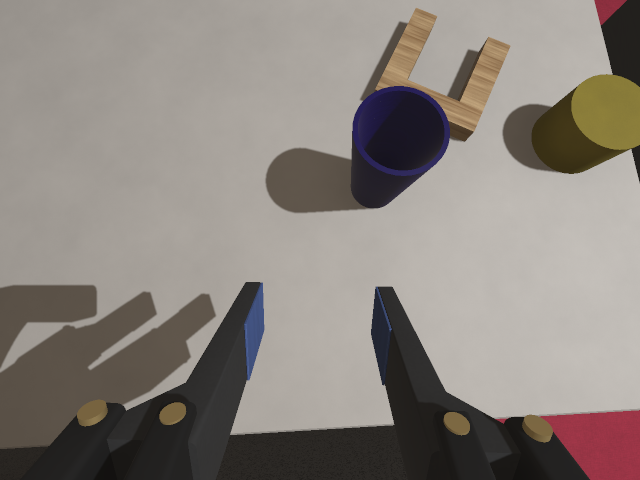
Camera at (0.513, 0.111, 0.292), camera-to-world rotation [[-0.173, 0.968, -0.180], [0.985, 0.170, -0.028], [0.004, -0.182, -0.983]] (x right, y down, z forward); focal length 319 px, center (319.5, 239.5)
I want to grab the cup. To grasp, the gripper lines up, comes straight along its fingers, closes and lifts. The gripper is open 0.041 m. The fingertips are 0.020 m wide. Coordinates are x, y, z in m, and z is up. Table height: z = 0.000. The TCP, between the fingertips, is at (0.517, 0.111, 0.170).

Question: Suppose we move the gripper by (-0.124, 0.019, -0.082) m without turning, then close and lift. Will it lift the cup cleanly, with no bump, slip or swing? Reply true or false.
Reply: true
